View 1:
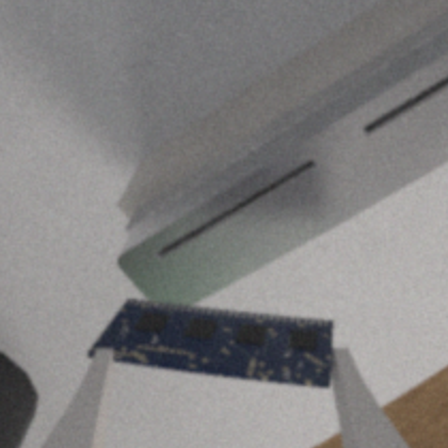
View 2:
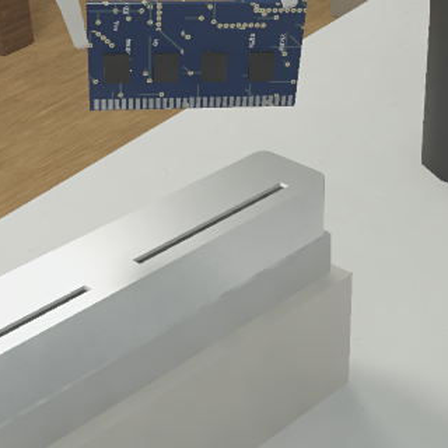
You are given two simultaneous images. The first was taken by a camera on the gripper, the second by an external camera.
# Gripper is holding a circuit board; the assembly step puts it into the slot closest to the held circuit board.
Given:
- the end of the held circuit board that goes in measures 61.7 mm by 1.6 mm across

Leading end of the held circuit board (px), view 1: (228, 312)
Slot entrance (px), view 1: (231, 212)
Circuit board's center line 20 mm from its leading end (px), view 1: (216, 343)
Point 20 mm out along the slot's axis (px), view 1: (224, 244)
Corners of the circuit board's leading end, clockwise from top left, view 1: (131, 298), (330, 319), (329, 324), (131, 303)
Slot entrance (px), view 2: (214, 220)
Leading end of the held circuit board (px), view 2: (193, 107)
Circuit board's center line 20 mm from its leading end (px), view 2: (196, 49)
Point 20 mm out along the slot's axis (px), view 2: (211, 161)
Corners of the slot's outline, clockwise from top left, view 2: (137, 259), (279, 184), (283, 186), (141, 261)
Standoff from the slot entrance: 29.7 mm
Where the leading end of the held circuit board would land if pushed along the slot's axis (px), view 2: (198, 194)
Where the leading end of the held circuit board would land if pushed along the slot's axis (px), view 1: (238, 258)
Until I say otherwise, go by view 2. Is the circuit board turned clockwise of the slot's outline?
Yes.
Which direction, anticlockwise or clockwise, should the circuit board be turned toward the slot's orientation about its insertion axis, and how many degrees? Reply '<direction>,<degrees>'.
anticlockwise,37
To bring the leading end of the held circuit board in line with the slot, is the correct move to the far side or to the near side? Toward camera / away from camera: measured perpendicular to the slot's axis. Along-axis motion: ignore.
Near side
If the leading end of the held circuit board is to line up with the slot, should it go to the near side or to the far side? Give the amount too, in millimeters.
17.0 mm to the near side
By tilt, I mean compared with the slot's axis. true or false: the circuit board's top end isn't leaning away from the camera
true
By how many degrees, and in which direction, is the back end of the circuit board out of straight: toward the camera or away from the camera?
11°, toward the camera
